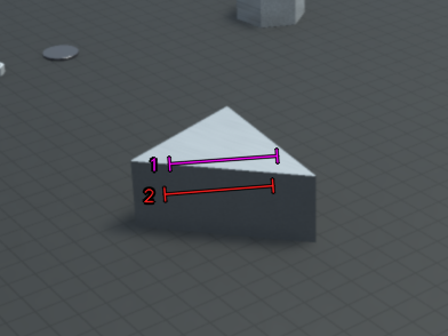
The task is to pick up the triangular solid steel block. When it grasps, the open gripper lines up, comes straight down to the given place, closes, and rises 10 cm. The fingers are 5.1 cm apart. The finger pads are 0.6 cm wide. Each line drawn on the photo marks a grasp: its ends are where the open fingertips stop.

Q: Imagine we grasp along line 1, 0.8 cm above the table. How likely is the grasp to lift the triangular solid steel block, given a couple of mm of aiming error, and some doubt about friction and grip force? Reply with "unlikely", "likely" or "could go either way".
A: unlikely
